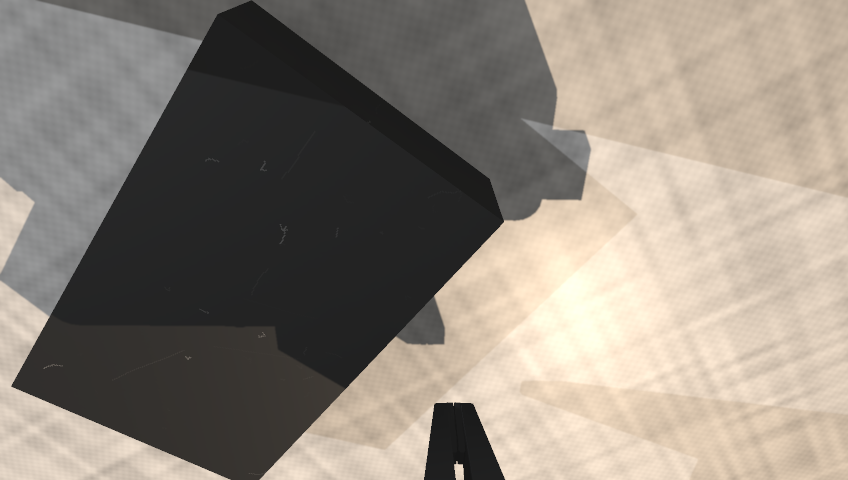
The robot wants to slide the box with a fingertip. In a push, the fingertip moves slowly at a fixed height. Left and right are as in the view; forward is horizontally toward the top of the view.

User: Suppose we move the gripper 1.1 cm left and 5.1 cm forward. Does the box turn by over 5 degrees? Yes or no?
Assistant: Yes
